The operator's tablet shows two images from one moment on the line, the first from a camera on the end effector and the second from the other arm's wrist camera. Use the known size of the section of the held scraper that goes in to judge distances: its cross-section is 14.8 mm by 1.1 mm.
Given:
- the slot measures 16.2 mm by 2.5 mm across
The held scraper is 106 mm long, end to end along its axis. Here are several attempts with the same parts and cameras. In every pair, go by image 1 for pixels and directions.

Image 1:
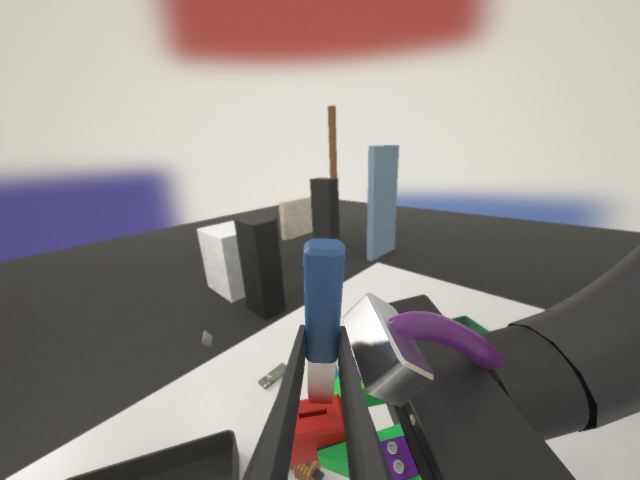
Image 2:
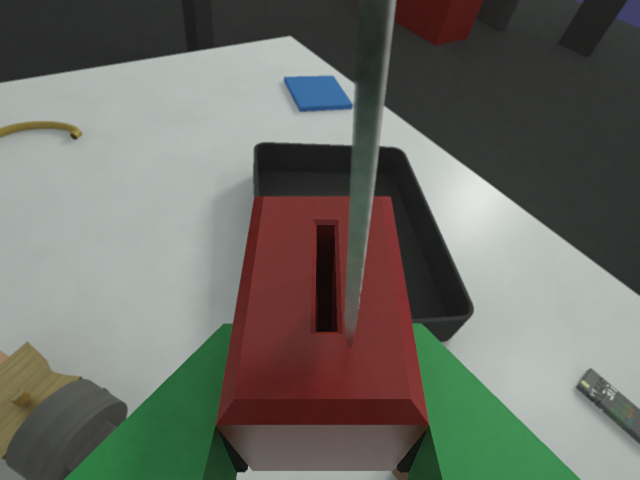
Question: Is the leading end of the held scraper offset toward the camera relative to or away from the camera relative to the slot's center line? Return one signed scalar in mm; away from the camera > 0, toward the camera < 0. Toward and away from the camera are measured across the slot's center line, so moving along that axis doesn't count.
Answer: +3.8
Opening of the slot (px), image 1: (313, 413)
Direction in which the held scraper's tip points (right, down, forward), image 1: [-0.01, 0.88, 0.47]
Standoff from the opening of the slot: 2.6 mm

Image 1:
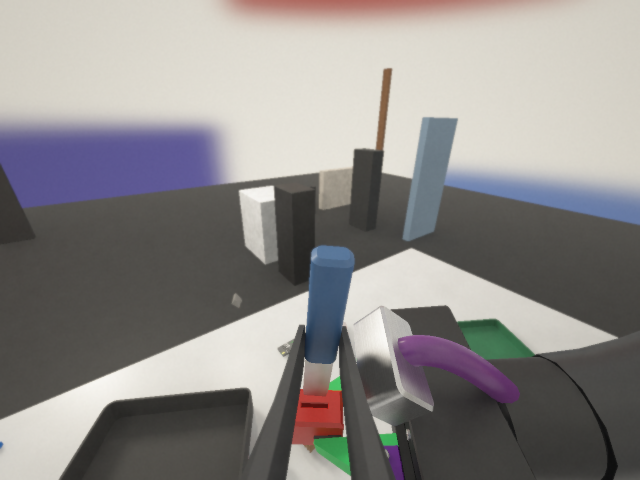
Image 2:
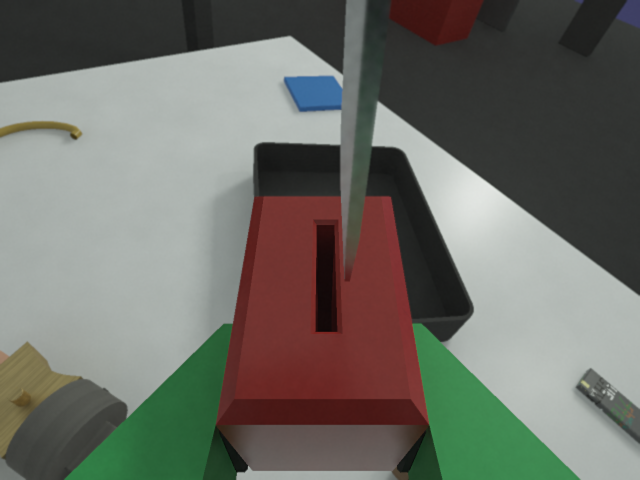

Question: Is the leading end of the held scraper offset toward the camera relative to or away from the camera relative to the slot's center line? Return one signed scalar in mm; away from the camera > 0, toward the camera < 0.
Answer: +2.0
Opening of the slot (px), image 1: (314, 405)
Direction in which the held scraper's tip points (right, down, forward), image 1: [-0.08, 0.83, 0.55]
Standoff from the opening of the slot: 7.7 mm

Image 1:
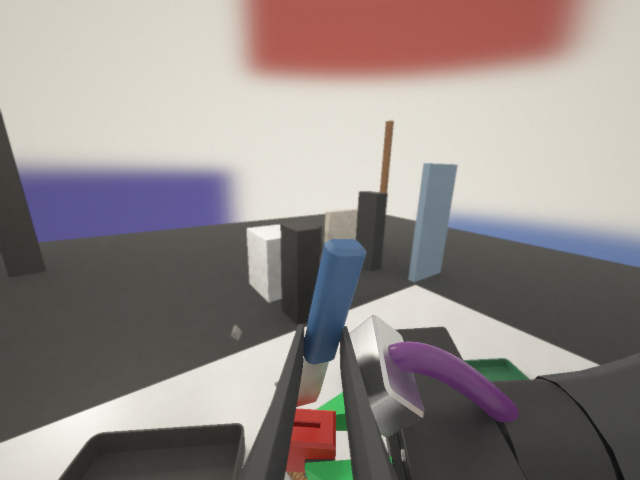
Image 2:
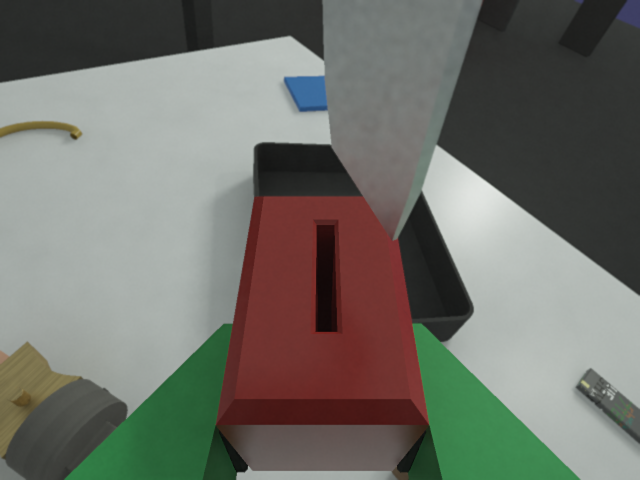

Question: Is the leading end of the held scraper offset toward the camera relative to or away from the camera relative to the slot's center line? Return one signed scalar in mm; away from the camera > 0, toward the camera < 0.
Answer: +3.6
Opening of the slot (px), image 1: (306, 424)
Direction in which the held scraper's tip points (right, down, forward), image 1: [-0.18, 0.88, 0.44]
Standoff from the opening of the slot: 12.6 mm

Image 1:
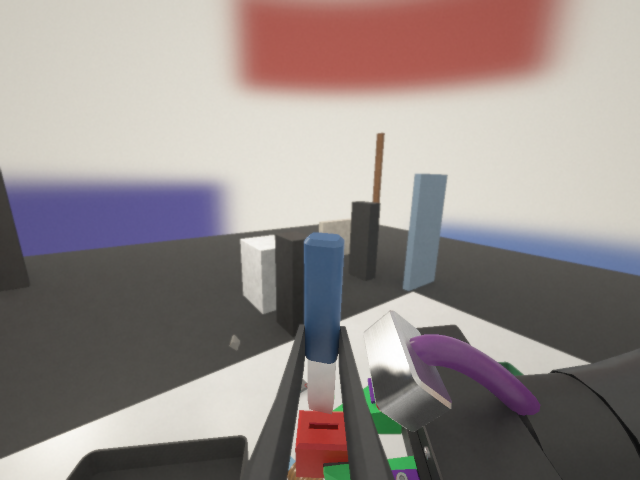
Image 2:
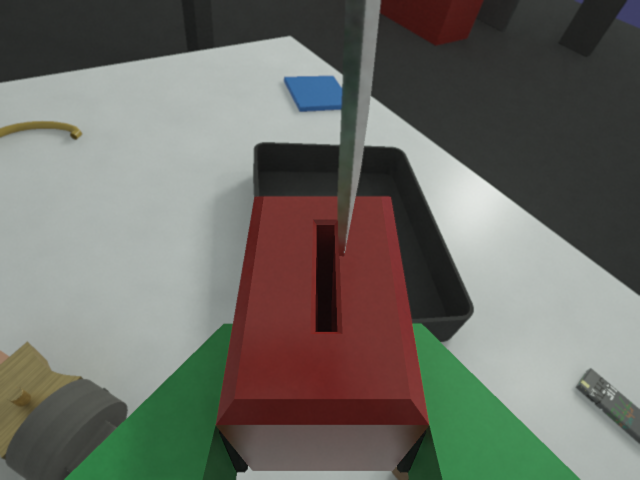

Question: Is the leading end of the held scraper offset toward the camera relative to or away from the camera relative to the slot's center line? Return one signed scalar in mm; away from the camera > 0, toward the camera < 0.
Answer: +2.7
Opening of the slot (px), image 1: (323, 426)
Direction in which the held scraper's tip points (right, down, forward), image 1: [-0.02, 0.93, 0.37]
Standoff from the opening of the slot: 8.3 mm

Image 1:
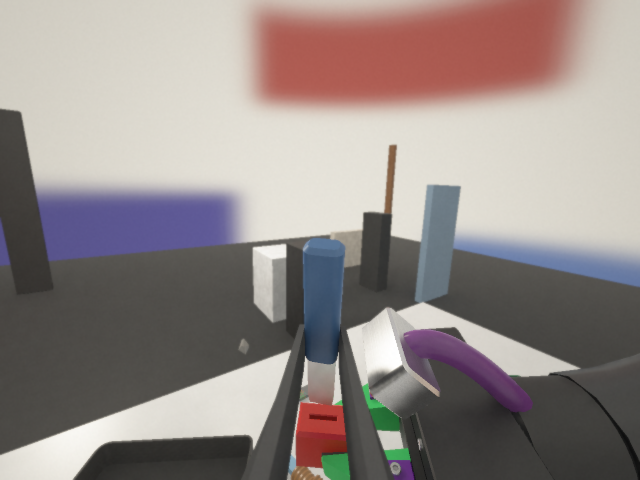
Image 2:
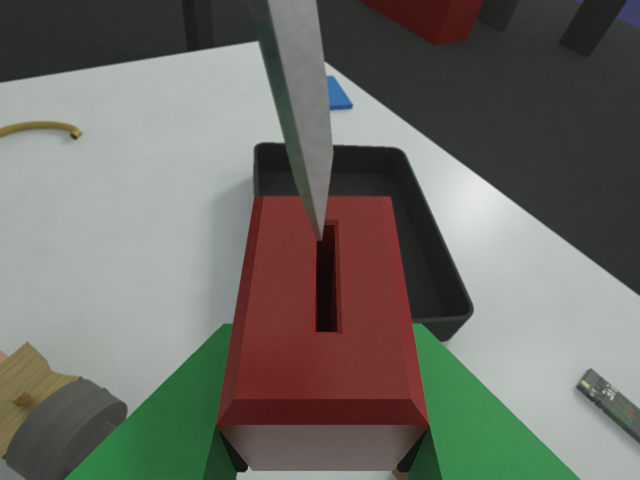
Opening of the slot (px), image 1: (323, 417)
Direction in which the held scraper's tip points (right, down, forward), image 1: [-0.01, 0.88, 0.47]
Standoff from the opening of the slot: 11.5 mm
